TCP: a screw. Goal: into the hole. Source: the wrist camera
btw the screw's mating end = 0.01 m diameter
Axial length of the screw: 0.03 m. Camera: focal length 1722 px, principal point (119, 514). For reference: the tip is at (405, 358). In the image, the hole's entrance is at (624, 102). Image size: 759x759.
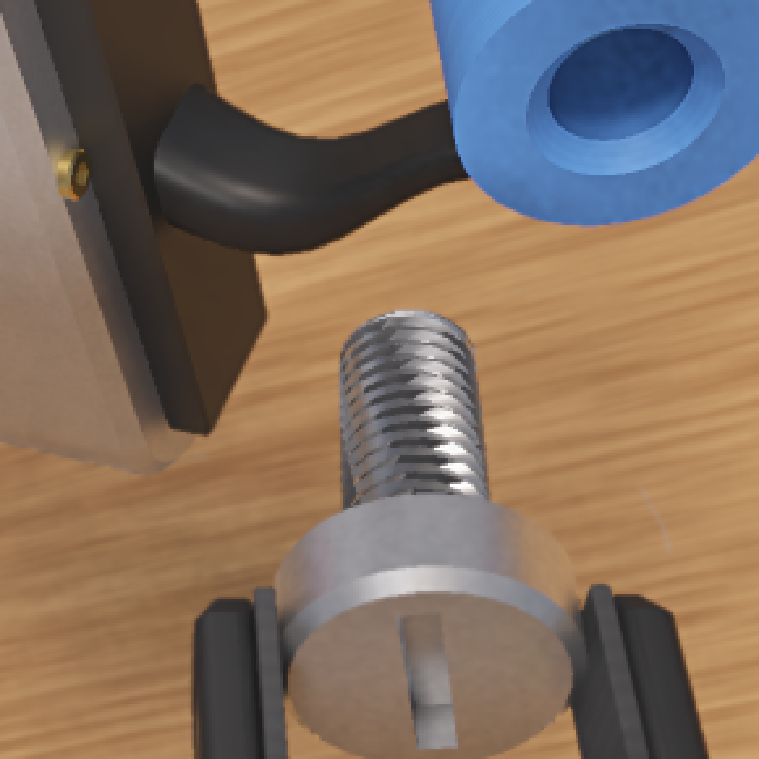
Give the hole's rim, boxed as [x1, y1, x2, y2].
[552, 45, 698, 157]
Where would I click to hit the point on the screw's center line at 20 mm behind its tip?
(420, 562)
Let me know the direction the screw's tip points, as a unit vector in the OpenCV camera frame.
[0.07, -0.72, 0.69]
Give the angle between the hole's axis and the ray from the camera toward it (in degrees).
42.9°
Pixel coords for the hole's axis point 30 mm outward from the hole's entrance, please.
(703, 390)
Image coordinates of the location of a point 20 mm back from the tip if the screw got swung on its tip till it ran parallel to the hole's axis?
(438, 587)
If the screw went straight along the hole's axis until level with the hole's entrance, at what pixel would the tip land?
(374, 134)
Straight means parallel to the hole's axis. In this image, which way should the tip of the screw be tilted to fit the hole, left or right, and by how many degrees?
Left, 1.8 degrees
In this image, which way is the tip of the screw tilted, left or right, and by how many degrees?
Right, 1.8 degrees
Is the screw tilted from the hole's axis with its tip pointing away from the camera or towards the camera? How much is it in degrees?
Away, 8.6°
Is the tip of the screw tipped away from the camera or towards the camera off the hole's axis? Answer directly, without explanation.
Away
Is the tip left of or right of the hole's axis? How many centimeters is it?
Left, 1.95 cm
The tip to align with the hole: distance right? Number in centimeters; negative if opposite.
1.95
